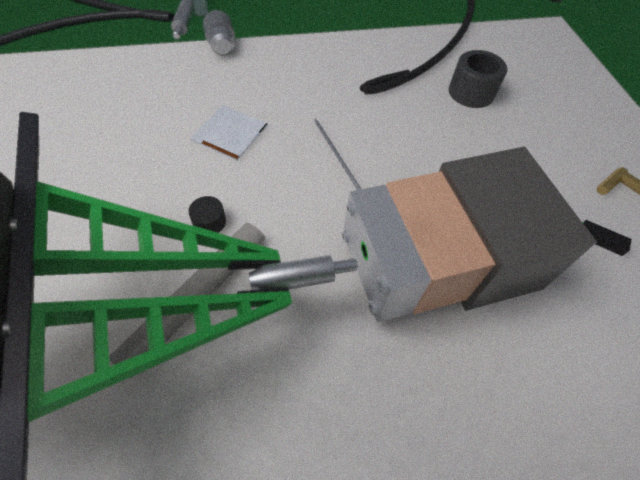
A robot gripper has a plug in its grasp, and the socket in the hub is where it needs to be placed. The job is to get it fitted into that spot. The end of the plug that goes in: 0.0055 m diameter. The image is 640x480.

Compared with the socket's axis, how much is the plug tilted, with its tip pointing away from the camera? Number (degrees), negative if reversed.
0
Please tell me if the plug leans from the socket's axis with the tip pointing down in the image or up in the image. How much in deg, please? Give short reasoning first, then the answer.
Tip at (356, 264)
30 mm back along its center line: (287, 275)
If it were straight, that would be at (288, 280)
The difference has a component of 5.1 px up in the image
At about 2.41 px/mm, that's 5.1 / 2.41 = 2.1 mm
Its rear end leans asin(2.1 / 30) = 4° that way, so its tip points down in the image
Final answer: down, 4 degrees
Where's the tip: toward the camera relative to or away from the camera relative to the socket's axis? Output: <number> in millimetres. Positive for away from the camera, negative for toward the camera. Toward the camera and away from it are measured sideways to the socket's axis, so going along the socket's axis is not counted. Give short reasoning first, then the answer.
Tip at (356, 264), socket at (364, 250)
Gap along the axis ≈ 6.7 mm
Pushed straight in, it lands at (371, 260)
Its miss has a component of 4.0 px toward the camera
Scale that way ≈ 0.66 px/mm
Offset = 4.0 / 0.66 = 6.1 mm
Final answer: -6.1
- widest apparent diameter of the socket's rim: 14 px
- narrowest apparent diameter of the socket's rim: 4 px
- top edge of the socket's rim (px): (362, 244)
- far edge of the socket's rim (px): (362, 251)
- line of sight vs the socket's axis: 73 degrees
